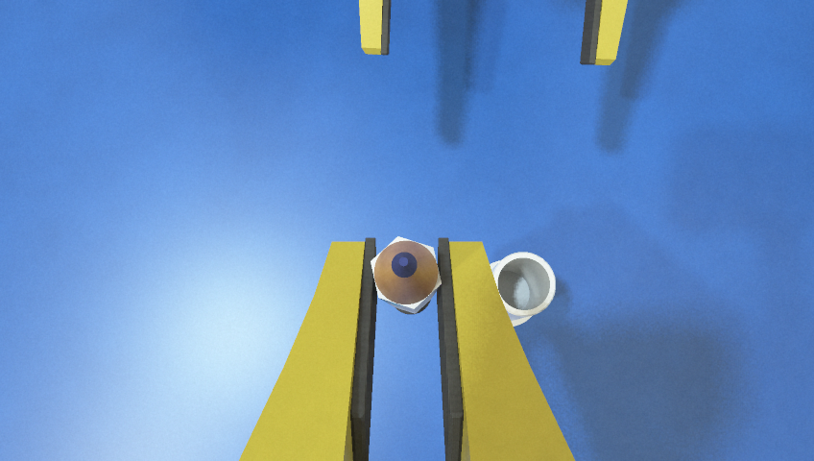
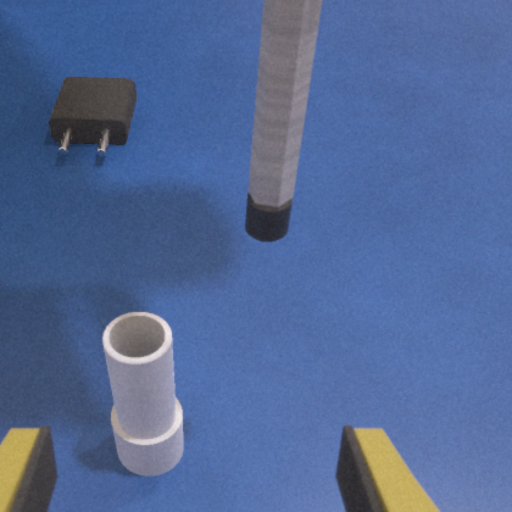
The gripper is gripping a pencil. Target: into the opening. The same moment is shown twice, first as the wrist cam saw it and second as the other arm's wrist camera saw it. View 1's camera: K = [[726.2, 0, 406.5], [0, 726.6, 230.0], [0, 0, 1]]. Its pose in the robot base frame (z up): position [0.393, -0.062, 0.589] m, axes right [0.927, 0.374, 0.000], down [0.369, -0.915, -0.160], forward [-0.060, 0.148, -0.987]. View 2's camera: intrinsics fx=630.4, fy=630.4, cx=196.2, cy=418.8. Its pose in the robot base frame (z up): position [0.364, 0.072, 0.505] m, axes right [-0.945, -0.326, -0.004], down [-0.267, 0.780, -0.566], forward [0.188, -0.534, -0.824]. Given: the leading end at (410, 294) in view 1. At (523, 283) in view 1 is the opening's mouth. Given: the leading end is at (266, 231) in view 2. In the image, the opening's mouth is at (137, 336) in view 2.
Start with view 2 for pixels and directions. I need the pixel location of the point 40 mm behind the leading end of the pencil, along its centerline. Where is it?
(286, 54)
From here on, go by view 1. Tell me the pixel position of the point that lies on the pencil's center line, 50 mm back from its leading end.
(408, 284)
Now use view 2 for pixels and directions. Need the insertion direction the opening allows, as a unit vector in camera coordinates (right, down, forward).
[0.00, 0.57, 0.82]
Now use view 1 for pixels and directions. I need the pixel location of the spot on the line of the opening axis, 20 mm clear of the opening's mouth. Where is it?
(535, 277)
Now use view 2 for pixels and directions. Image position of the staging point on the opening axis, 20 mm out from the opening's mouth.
(130, 281)
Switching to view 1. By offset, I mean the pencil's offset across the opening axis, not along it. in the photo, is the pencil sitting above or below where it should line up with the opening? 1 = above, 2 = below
2
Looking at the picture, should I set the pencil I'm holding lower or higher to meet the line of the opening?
higher
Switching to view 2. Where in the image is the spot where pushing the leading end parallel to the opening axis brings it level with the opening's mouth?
(256, 317)
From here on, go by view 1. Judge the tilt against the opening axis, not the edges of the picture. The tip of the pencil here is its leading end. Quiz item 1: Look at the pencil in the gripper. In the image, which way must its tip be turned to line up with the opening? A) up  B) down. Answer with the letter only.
B
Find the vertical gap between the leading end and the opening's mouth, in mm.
29.5 mm
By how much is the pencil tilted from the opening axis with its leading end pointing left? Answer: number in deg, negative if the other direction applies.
-1
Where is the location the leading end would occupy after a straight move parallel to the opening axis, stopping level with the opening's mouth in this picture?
(410, 301)
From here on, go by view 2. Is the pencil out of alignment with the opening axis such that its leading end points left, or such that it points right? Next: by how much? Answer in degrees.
Left, 1°
